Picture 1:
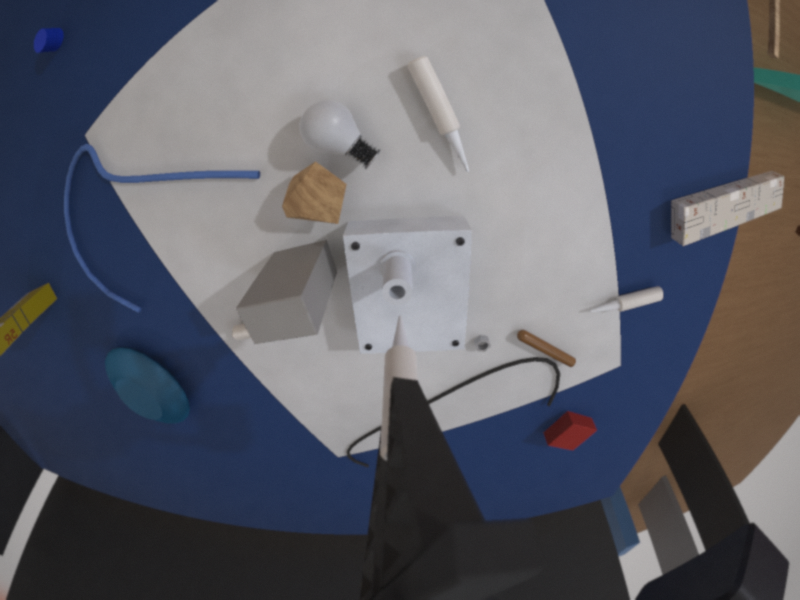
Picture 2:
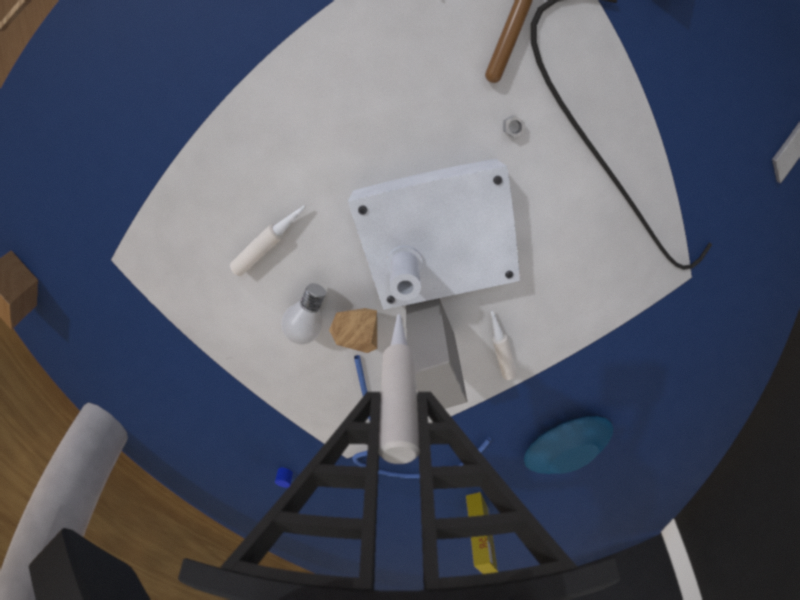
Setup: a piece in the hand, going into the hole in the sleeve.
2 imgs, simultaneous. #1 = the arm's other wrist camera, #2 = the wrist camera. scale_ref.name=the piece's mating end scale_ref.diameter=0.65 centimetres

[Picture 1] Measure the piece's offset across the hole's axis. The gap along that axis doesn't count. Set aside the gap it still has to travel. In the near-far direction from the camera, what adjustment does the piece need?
Move it farther from the camera.
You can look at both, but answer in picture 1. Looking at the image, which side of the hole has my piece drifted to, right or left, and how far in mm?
Right, 1.2 mm
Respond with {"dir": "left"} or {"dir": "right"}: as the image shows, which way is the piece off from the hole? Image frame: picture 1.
{"dir": "right"}
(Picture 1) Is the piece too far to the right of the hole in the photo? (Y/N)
Y
